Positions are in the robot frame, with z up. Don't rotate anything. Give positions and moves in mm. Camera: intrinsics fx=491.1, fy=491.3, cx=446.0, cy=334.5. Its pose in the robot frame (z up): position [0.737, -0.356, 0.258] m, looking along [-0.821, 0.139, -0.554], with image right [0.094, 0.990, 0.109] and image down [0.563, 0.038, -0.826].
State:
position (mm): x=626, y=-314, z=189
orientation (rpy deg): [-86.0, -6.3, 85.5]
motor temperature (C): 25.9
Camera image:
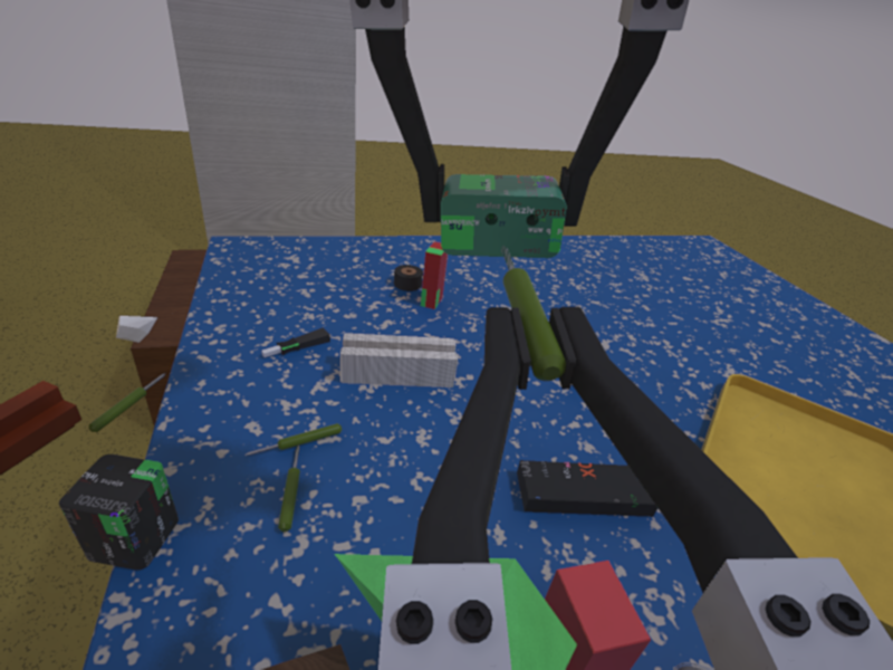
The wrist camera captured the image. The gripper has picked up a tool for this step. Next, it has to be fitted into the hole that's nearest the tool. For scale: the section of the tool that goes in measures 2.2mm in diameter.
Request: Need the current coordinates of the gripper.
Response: x=626, y=-314, z=189
